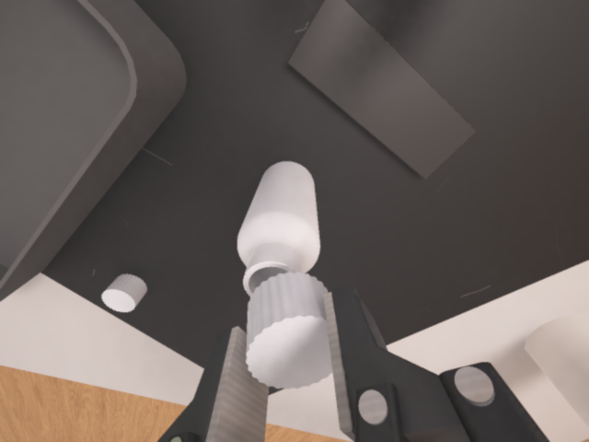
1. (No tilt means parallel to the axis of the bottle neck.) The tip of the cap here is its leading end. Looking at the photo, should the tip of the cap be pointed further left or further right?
It should be pointed further right.
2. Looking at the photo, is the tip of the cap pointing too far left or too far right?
It's pointing too far left.
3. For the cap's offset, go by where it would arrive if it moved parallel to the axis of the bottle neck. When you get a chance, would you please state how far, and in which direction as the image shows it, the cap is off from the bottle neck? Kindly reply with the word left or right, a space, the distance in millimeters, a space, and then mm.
right 6.6 mm
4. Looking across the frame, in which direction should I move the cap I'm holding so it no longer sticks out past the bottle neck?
To the left.
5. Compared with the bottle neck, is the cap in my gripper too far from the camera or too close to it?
It's too close to the camera.
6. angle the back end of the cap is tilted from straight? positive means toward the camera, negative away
+7°
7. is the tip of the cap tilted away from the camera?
yes
